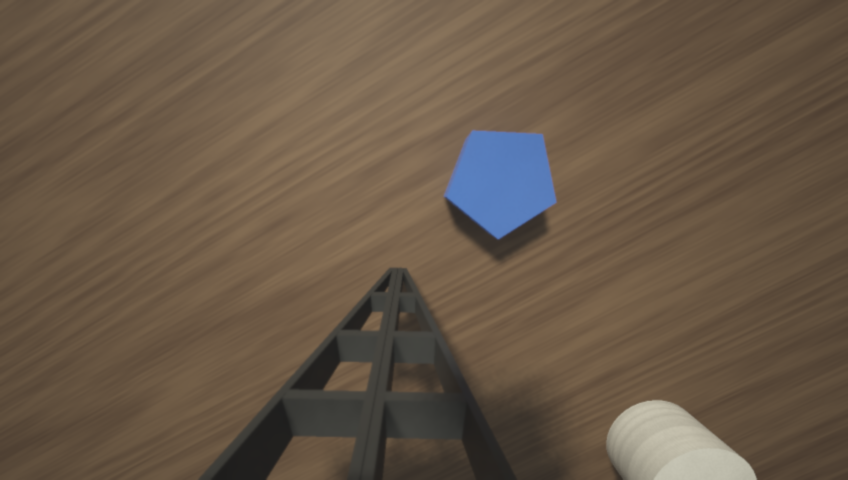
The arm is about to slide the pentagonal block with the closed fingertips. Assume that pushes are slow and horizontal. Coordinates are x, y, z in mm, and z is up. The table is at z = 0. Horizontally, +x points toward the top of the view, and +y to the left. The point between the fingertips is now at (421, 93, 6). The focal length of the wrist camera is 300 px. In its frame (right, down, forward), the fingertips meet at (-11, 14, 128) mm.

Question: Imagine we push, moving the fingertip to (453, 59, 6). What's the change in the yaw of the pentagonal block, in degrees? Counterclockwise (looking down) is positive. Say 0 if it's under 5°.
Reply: 0

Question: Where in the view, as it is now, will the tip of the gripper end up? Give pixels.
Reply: (479, 197)

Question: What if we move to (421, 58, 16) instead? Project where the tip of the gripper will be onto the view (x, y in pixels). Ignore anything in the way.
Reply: (486, 278)

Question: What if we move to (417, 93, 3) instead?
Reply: (399, 279)
